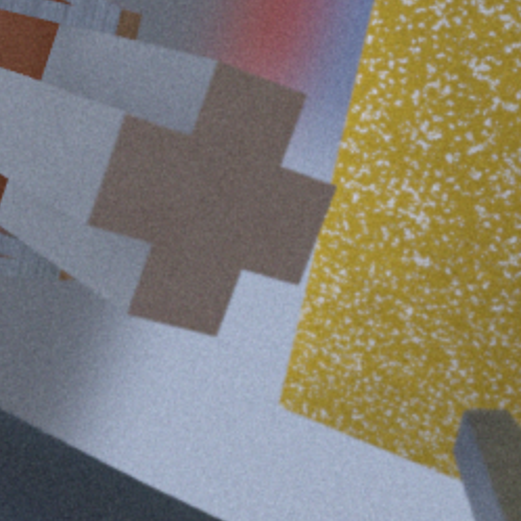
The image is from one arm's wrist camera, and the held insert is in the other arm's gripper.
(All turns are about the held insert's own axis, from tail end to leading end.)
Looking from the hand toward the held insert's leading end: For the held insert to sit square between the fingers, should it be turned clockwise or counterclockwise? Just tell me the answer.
Clockwise
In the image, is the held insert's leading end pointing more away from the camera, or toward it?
Toward
